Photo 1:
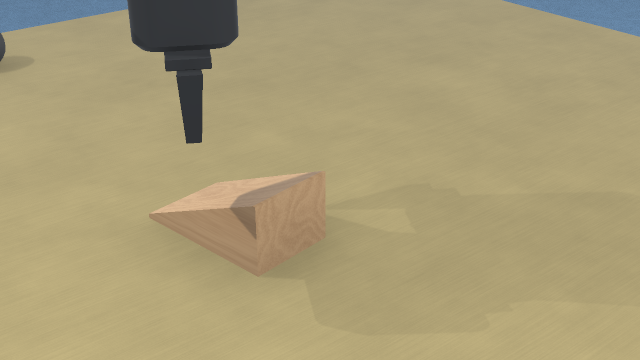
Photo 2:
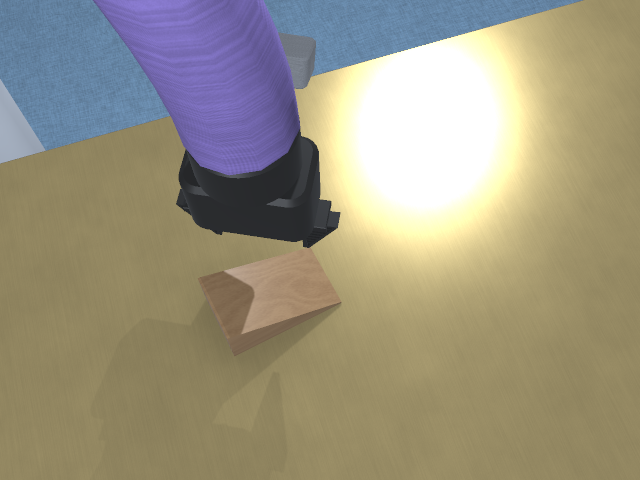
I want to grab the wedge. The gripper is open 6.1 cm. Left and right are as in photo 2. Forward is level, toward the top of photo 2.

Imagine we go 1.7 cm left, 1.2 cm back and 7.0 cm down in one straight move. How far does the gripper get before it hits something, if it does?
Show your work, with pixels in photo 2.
Path of the gripper's tip: (263, 236) to (250, 287)
Height above the table: 7.6 cm to 0.6 cm
After 6.1 cm, a finger hits the wedge at (288, 289).
Answer: About 6.1 cm
